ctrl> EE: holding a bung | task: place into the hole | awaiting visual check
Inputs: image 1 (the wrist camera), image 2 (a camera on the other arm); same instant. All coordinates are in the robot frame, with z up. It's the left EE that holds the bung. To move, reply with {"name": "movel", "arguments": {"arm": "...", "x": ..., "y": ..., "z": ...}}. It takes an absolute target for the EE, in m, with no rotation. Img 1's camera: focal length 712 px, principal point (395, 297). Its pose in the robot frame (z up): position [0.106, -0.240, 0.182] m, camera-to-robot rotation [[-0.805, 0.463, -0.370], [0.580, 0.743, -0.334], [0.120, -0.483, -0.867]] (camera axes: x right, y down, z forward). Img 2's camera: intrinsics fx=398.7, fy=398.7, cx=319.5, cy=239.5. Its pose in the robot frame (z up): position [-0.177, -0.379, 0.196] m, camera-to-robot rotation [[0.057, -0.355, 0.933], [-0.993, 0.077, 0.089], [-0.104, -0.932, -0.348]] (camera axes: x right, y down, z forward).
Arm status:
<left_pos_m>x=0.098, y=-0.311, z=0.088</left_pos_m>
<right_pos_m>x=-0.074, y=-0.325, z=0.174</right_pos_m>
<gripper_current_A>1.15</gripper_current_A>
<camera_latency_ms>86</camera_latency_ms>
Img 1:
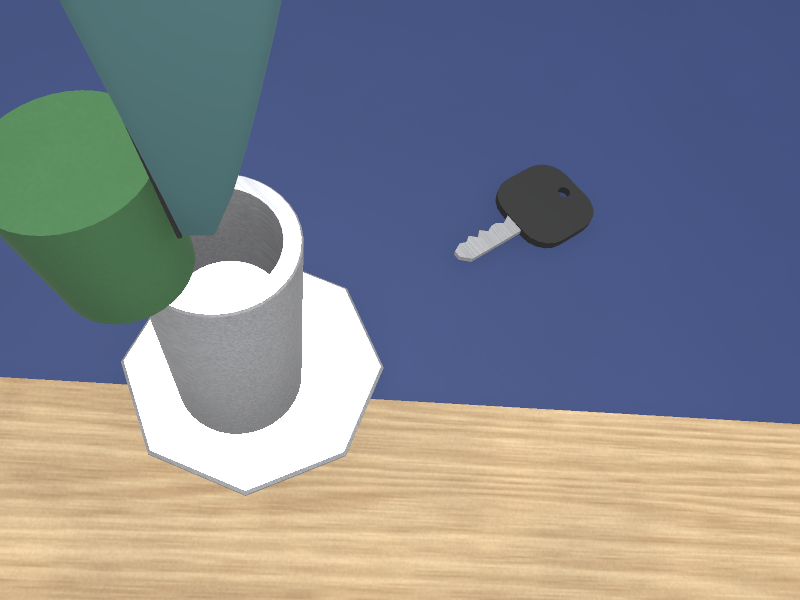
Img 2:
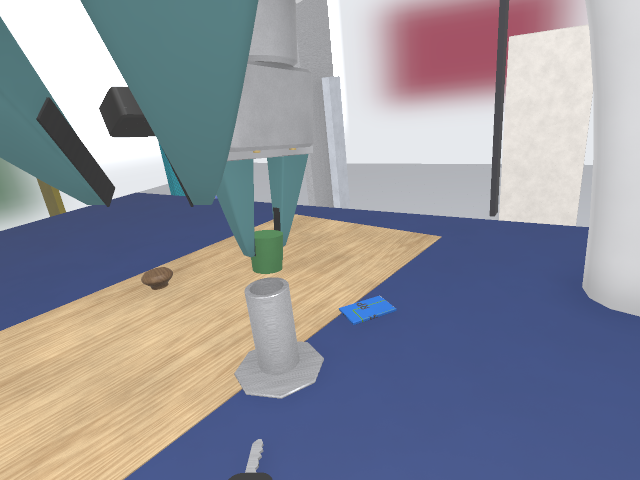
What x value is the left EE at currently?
0.098

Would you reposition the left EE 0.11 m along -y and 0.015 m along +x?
{"name": "movel", "arguments": {"arm": "left", "x": 0.113, "y": -0.421, "z": 0.088}}
